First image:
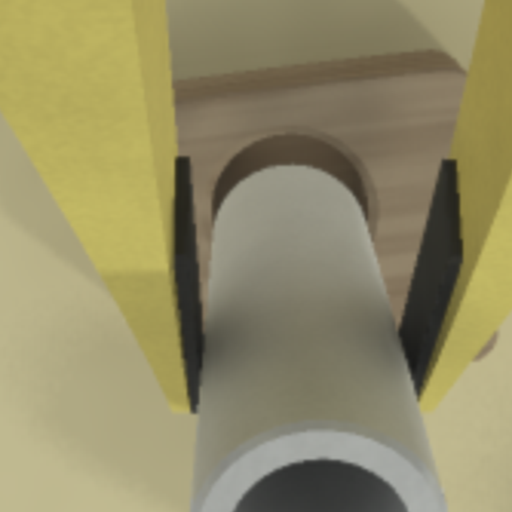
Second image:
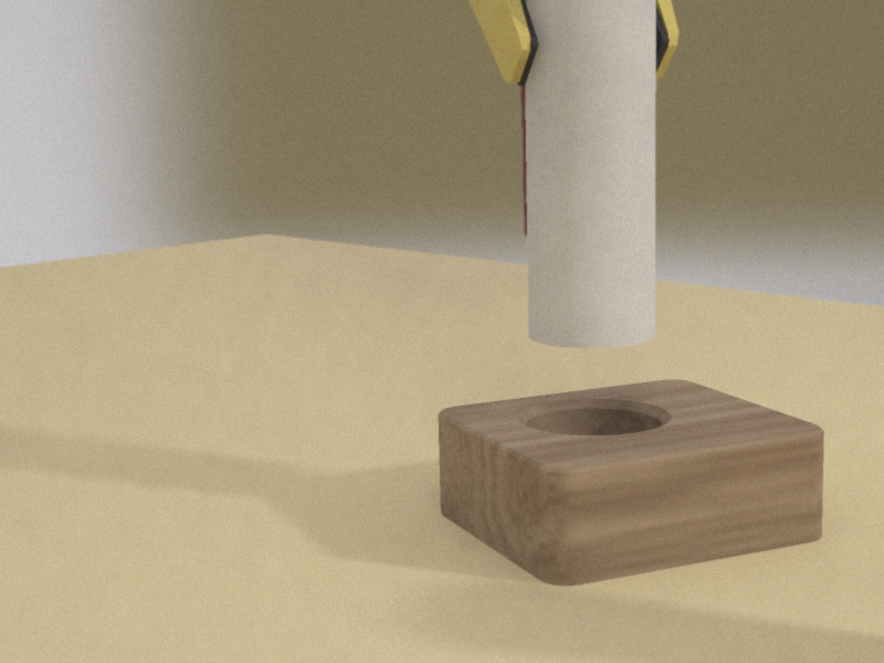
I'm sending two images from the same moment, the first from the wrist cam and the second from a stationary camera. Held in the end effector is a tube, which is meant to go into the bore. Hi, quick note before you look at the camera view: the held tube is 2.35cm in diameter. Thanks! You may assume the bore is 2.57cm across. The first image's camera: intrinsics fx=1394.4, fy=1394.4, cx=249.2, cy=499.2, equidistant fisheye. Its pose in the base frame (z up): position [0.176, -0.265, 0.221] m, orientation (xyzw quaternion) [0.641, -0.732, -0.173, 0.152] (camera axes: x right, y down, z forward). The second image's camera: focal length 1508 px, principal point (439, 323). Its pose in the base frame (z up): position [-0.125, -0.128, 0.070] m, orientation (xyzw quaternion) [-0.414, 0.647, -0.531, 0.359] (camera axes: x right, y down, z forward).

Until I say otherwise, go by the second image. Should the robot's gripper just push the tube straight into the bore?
Yes. It's lined up and straight, so push it straight in.
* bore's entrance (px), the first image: (290, 212)
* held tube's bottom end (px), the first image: (290, 239)
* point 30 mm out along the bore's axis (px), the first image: (295, 266)
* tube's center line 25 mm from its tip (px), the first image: (295, 291)
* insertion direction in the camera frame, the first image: [0.00, -0.45, 0.89]
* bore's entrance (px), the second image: (593, 416)
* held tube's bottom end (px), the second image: (591, 335)
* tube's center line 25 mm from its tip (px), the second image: (590, 201)
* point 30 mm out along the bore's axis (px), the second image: (592, 258)
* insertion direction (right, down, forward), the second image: [0.03, 0.98, 0.18]
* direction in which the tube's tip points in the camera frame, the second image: [0.02, 0.98, 0.18]
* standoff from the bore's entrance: 15.5 mm
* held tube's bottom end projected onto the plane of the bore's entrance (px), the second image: (592, 416)
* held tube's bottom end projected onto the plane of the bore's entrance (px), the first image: (287, 213)
